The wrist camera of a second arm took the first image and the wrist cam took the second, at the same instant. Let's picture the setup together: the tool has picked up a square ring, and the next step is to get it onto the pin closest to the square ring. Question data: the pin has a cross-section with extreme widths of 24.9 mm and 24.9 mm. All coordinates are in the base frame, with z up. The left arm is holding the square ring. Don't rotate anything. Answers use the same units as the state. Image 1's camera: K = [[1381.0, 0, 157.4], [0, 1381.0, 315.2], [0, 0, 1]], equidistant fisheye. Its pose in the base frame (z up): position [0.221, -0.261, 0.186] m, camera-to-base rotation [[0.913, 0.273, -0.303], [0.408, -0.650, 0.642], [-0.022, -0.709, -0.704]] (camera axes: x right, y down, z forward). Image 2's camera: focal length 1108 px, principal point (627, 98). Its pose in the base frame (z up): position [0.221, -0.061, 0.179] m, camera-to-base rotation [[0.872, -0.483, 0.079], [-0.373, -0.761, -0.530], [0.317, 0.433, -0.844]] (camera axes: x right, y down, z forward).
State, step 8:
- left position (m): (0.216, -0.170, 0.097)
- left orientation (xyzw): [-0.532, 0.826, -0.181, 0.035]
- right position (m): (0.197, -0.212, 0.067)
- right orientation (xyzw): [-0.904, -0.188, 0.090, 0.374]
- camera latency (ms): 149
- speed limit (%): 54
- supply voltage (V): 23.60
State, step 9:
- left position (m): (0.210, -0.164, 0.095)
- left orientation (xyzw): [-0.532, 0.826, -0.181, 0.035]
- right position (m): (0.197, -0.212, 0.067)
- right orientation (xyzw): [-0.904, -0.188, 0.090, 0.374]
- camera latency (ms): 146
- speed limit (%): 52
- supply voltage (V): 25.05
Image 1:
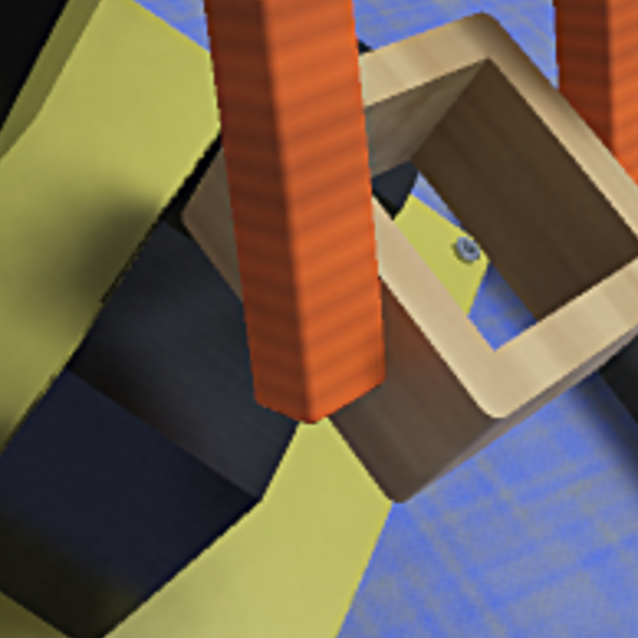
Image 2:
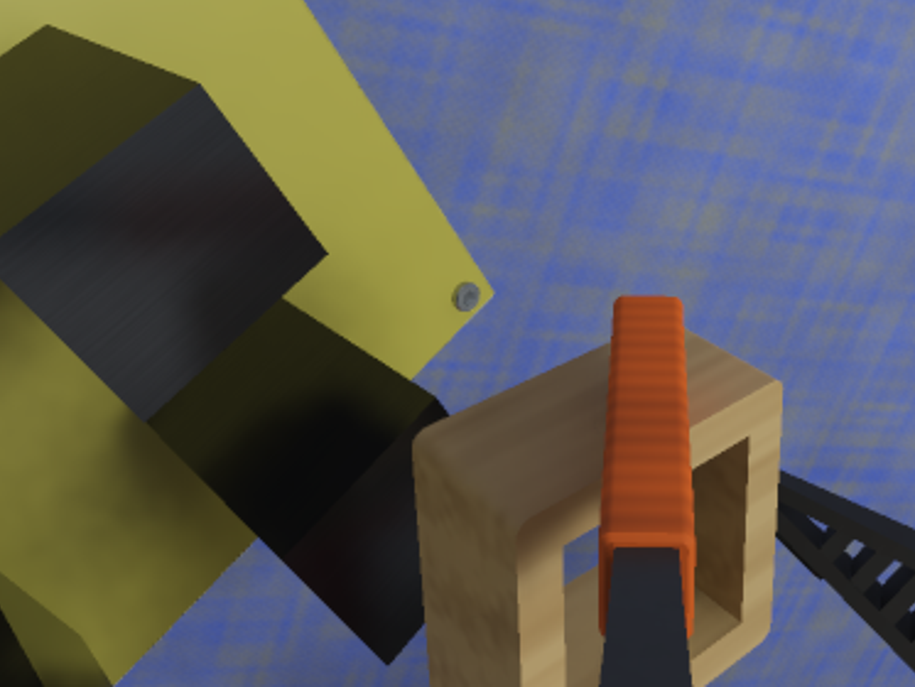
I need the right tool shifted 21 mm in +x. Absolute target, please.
(0.218, -0.212, 0.067)
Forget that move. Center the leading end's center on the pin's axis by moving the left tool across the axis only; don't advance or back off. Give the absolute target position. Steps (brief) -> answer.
Now at (0.210, -0.164, 0.095)
Move by (-0.010, -0.005, 0.005)
x: 0.210 - 0.010 = 0.200
y: -0.164 - 0.005 = -0.169
z: 0.095 + 0.005 = 0.100
So: (0.200, -0.169, 0.100)
